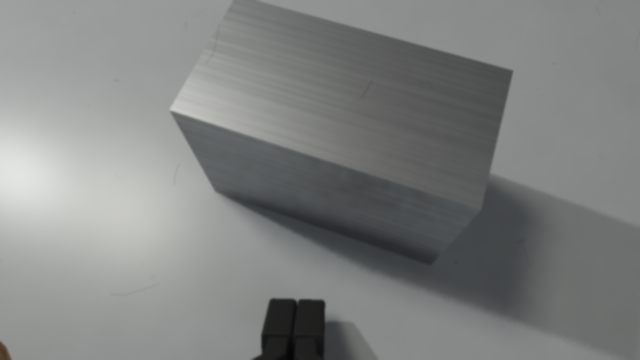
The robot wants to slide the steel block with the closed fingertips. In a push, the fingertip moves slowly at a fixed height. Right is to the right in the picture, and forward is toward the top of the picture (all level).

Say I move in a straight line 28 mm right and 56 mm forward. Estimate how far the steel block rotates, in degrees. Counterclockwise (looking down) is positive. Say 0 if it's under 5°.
29

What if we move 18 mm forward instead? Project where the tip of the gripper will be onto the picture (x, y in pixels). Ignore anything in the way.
[298, 267]
